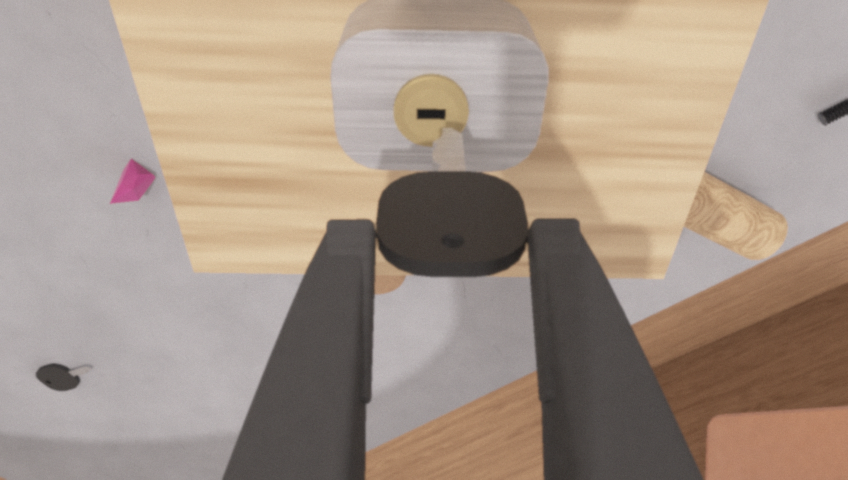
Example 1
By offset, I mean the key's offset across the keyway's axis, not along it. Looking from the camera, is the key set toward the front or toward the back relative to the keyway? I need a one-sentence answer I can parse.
It is set toward the back.

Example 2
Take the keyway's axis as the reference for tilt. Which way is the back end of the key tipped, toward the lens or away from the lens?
Away from the lens

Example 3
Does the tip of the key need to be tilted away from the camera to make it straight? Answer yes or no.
yes

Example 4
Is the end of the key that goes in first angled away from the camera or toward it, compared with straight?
toward

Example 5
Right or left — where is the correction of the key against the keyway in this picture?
Left

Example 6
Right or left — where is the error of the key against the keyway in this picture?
Right
